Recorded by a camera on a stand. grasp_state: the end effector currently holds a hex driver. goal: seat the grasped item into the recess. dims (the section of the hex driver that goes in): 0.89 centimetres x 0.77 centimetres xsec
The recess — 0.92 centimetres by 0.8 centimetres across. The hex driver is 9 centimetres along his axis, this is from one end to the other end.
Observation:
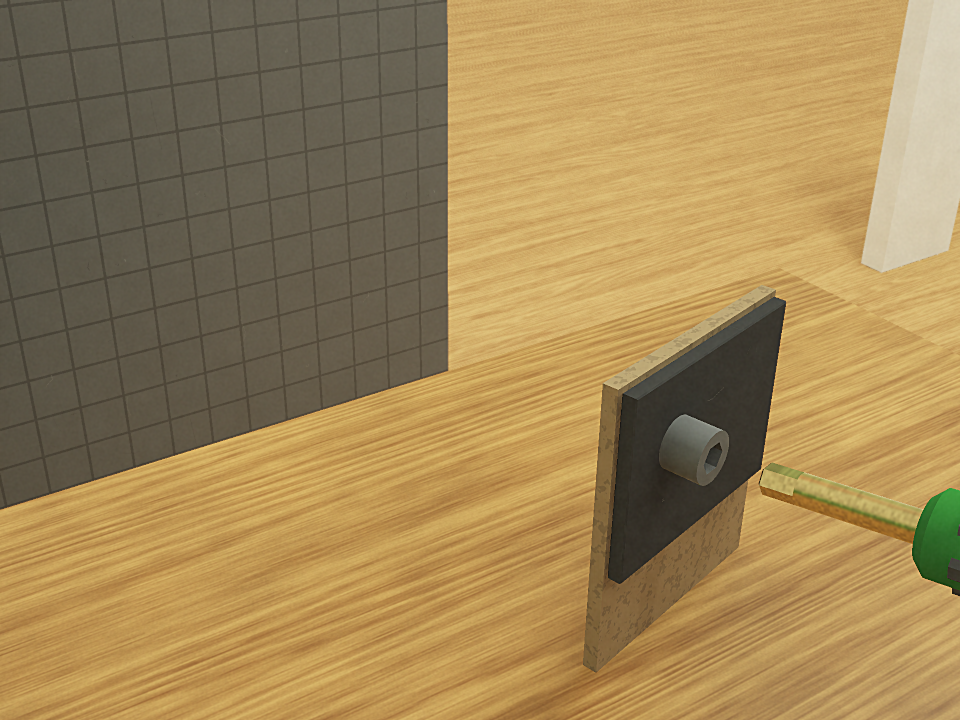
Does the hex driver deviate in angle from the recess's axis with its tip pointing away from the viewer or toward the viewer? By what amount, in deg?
Away, 1°
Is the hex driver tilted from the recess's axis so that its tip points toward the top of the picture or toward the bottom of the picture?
Down
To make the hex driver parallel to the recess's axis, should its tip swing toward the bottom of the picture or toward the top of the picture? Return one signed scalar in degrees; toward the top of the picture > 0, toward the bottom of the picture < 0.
6
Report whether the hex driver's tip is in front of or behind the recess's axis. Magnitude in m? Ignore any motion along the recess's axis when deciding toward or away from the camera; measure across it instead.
Behind, 0.0106 m
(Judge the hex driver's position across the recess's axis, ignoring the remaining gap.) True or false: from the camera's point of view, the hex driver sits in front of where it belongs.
False
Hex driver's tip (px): (765, 477)
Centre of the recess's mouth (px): (713, 458)
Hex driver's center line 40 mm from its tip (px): (914, 525)
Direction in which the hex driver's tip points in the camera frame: [-0.77, -0.23, 0.59]
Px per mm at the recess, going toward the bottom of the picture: 3.8
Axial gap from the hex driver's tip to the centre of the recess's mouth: 0.0112 m
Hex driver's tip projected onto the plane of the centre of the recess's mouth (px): (728, 461)
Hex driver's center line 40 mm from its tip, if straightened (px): (909, 540)
